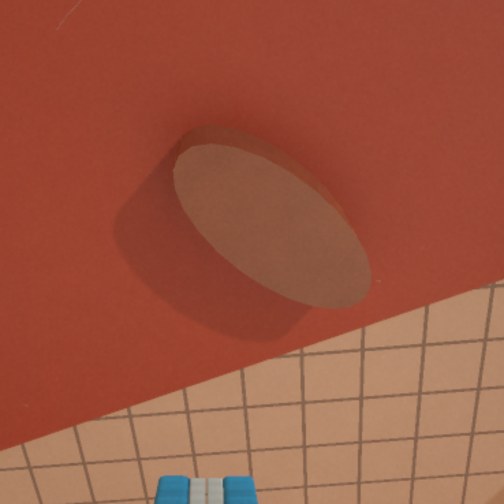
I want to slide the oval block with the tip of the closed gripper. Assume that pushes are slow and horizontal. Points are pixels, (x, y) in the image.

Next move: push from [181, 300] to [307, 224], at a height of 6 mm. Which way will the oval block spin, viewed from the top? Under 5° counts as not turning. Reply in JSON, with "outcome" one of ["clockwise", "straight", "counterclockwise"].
{"outcome": "counterclockwise"}
